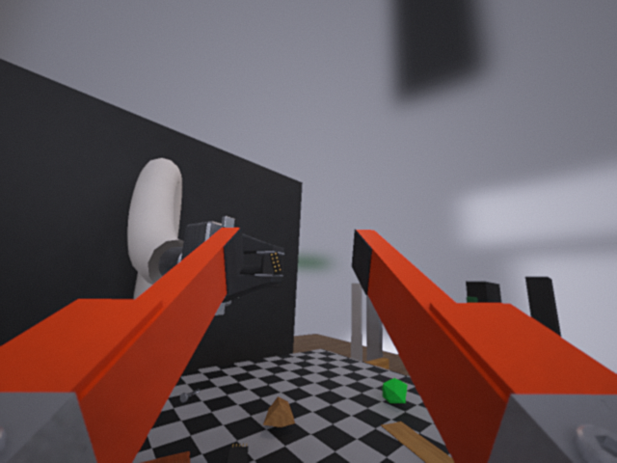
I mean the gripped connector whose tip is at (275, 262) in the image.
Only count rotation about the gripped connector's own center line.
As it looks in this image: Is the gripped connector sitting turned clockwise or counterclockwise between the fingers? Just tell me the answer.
counterclockwise
